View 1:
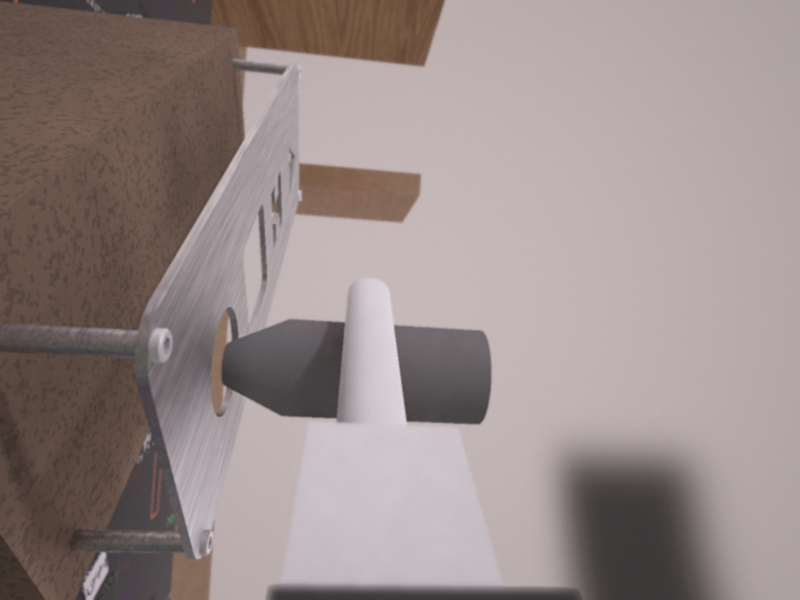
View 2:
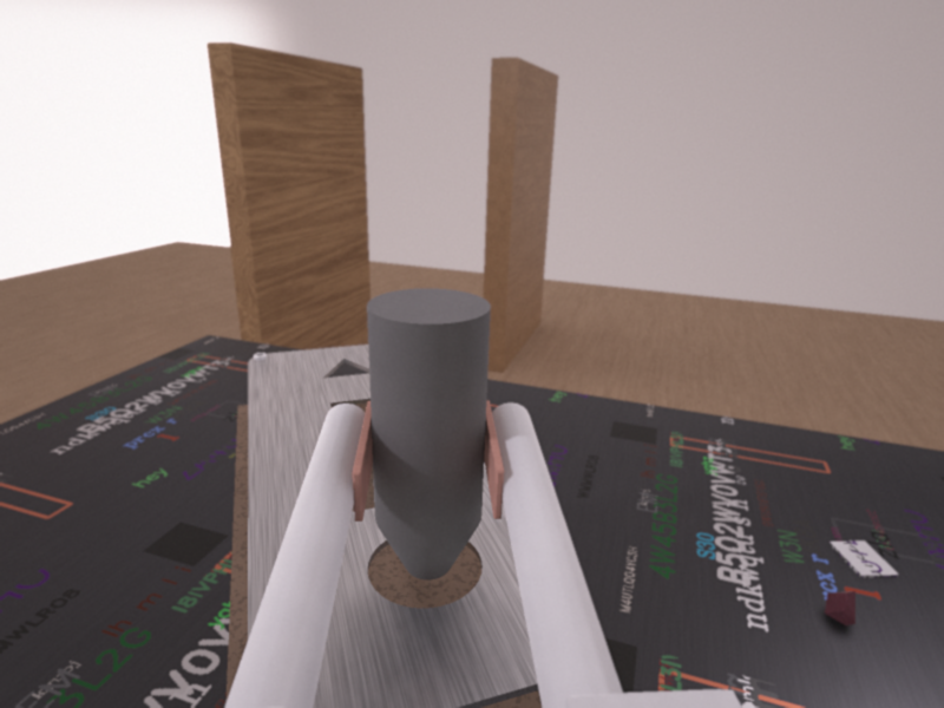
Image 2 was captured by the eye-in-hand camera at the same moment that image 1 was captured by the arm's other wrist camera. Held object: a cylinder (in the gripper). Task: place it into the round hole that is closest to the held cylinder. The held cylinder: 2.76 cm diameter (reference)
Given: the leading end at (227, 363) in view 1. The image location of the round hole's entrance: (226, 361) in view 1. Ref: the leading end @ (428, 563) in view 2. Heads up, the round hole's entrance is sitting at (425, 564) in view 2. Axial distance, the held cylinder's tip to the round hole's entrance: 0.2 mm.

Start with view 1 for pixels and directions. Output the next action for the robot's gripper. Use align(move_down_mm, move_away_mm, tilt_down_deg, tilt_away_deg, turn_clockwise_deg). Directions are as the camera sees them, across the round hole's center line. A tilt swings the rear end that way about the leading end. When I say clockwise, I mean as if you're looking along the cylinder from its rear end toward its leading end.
align(-0.7, -0.6, 0, 0, 0)
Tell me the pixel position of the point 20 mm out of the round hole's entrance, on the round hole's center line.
(298, 364)
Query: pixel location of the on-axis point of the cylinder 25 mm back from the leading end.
(316, 368)
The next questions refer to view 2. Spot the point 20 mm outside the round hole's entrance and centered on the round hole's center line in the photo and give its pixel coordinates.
(425, 502)
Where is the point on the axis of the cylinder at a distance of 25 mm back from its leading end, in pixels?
(428, 484)
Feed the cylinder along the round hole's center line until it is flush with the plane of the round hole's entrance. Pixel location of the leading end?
(428, 564)
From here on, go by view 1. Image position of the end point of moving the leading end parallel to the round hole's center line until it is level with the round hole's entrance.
(226, 363)
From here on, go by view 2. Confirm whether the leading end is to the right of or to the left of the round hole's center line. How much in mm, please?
0.9 mm right
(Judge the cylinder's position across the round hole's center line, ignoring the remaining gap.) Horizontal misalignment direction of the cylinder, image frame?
right
